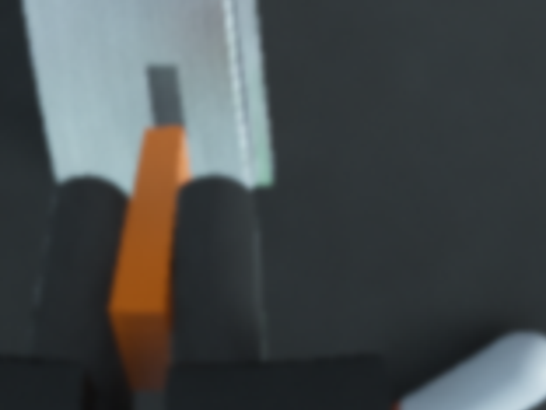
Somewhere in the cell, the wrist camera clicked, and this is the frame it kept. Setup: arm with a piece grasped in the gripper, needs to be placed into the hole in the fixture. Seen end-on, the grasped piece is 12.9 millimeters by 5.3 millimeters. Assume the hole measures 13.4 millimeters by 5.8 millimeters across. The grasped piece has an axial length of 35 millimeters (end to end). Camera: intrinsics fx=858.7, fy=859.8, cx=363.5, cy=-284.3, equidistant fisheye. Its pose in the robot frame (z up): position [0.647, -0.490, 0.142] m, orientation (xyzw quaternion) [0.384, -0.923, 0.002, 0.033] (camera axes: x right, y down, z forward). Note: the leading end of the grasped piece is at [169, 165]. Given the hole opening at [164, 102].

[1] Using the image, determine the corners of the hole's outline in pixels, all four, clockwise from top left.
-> [140, 64], [177, 64], [187, 139], [151, 139]
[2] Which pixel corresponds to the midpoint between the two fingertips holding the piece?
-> [159, 217]
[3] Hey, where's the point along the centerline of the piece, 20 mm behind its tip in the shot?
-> [157, 260]
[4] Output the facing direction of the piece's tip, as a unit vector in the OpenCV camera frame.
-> [-0.12, -0.10, 0.99]
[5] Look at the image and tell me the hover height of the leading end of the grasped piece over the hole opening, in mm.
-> 19
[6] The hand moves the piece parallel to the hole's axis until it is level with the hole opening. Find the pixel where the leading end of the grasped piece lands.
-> [187, 104]
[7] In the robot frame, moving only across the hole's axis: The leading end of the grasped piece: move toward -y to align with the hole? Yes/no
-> No
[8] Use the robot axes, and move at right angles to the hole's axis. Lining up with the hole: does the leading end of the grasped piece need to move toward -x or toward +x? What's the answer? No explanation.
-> +x
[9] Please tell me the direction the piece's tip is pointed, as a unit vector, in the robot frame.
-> [0.10, -0.01, -1.00]
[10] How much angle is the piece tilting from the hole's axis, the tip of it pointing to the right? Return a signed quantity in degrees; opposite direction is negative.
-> -4.7
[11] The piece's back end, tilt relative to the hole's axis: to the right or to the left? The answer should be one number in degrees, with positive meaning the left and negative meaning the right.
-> -4.7
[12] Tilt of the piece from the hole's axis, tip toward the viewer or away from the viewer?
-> Toward
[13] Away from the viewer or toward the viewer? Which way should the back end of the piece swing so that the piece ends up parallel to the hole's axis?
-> Toward
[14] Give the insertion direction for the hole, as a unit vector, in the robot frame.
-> [0.00, 0.00, -1.00]
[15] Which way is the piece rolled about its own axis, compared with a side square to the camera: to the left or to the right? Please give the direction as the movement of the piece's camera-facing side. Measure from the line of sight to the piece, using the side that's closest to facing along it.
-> Left
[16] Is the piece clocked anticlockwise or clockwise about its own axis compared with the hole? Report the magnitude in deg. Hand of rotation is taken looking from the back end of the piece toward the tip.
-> 1.6° clockwise
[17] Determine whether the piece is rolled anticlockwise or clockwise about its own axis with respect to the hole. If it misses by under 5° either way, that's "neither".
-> neither
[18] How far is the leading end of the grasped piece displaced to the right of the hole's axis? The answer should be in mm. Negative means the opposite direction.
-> 3
